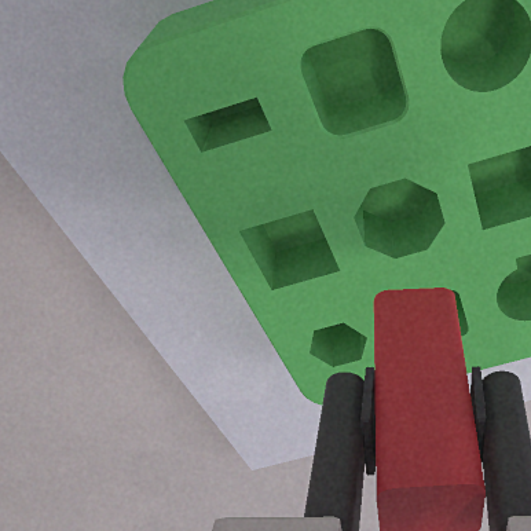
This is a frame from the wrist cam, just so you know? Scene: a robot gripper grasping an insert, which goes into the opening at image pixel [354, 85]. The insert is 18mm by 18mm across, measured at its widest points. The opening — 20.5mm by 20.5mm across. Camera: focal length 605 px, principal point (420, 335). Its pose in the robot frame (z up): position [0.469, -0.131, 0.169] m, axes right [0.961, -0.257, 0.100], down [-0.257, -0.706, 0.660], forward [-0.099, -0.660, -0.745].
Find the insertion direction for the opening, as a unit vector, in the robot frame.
[0.00, 0.00, -1.00]
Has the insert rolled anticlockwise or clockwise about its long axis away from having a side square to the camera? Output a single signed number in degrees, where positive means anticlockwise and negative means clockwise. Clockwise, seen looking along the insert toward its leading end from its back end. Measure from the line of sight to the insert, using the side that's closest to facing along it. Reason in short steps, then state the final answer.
Across its leading end, its midline runs from (375, 320) to (454, 317)
Square to the camera, that would run from (375, 322) to (454, 315)
So it's rolled about 3° clockwise
Final answer: -3
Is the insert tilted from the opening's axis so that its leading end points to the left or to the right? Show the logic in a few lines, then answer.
Leading end at (414, 318)
30 mm back along its center line: (423, 426)
If it were straight, that would be at (429, 419)
The difference has a component of 6.2 px to the left
At about 5.22 px/mm, that's 6.2 / 5.22 = 1.2 mm
Its back end leans asin(1.2 / 30) = 2° that way, so its leading end points to the right
Final answer: right
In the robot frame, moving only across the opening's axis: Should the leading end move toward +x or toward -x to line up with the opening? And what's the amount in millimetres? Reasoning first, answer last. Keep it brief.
Move to the right ≈ -7.6 mm, along [0.98, -0.20, 0.00]
Move away from the viewer ≈ -40.9 mm, along [-0.20, -0.98, 0.00]
x: -7.6 × 0.98 + -40.9 × -0.2 = 0.7 mm
Final answer: +x, 0.7 mm
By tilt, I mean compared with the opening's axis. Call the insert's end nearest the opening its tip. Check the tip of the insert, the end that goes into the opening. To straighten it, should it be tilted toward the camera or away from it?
Away from it
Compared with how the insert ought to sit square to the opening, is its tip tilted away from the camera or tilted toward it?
Toward it
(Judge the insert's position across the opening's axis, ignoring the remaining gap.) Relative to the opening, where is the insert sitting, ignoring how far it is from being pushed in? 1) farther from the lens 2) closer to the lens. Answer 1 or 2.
1
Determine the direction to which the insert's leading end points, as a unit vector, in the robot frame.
[0.05, 0.05, -1.00]
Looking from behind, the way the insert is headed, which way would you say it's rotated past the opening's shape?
Clockwise.
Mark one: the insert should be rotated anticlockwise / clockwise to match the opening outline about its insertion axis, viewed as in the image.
anticlockwise
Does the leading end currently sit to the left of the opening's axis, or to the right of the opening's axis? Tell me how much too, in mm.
right, 7.6 mm
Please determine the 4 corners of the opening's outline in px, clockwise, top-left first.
(293, 53), (385, 23), (411, 115), (327, 141)
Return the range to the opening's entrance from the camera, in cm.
14.8 cm
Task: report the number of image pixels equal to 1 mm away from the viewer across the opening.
4.6
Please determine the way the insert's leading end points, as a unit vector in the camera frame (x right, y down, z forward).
[-0.06, -0.71, 0.70]
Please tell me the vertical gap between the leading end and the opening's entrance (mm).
34.3 mm
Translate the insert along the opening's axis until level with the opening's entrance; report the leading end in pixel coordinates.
(403, 237)
